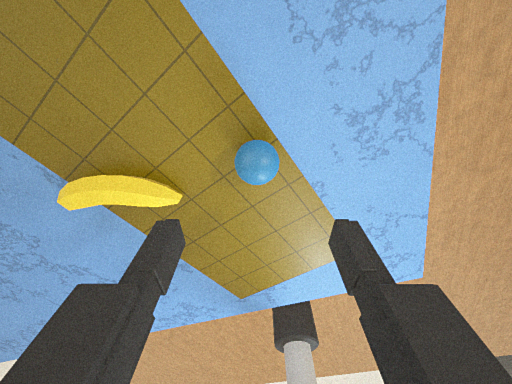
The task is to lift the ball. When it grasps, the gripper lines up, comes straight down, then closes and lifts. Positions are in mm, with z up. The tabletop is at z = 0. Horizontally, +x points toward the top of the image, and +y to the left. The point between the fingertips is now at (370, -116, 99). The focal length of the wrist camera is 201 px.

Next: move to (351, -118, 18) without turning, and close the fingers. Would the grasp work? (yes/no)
no

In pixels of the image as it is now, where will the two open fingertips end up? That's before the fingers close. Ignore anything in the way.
(213, 186) and (302, 186)

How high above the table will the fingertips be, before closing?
18 mm

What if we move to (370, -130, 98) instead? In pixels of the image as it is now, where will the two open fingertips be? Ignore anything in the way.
(206, 230) and (353, 230)

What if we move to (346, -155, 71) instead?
(250, 228) and (363, 228)

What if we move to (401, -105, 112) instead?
(135, 203) and (328, 203)

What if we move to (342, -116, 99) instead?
(191, 262) and (322, 262)

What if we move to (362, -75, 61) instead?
(146, 203) and (259, 203)

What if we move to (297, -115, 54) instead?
(210, 253) and (299, 253)

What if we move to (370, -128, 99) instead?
(202, 231) and (350, 231)

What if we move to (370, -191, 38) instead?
(293, 179) and (397, 179)
